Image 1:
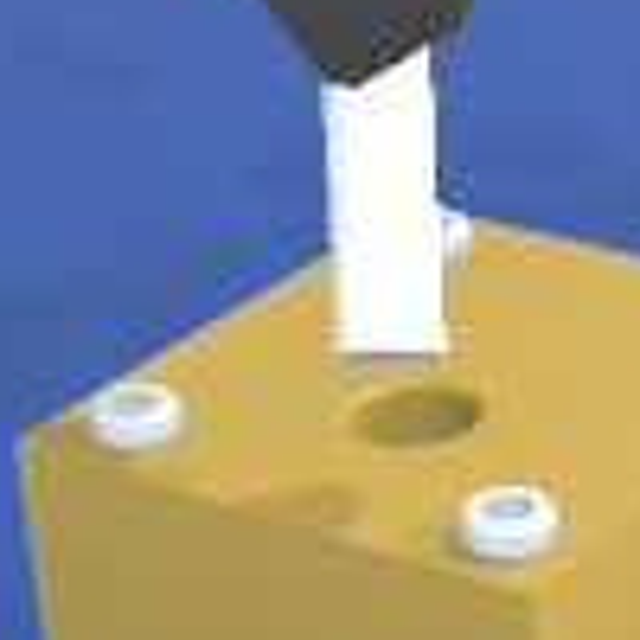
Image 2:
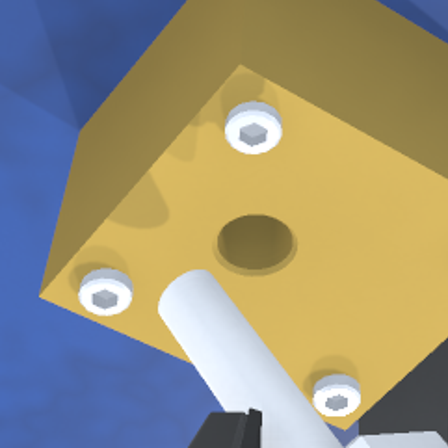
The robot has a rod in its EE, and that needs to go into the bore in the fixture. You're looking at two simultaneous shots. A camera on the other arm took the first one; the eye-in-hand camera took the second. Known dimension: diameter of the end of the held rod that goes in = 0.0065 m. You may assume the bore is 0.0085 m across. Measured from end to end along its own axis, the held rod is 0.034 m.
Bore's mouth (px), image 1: [411, 412]
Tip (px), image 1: [391, 355]
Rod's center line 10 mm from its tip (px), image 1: [382, 191]
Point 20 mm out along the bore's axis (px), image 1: [391, 116]
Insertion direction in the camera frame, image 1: [0.04, 0.85, 0.53]
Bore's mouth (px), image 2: [255, 246]
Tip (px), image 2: [186, 295]
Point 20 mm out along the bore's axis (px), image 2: [248, 403]
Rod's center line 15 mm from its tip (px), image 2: [260, 397]
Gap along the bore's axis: 7.4 mm
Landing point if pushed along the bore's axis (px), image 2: [192, 242]
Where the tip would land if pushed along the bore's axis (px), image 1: [398, 463]
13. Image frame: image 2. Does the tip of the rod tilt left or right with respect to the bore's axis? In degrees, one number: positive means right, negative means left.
-32.3
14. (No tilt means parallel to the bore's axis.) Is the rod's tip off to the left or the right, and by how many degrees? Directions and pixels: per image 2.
The left, 32.3°
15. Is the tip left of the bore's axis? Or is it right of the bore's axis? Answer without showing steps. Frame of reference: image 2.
Left
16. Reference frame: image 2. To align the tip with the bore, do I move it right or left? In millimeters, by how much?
6.9 mm right
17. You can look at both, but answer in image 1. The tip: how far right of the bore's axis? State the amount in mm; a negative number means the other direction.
-1.0
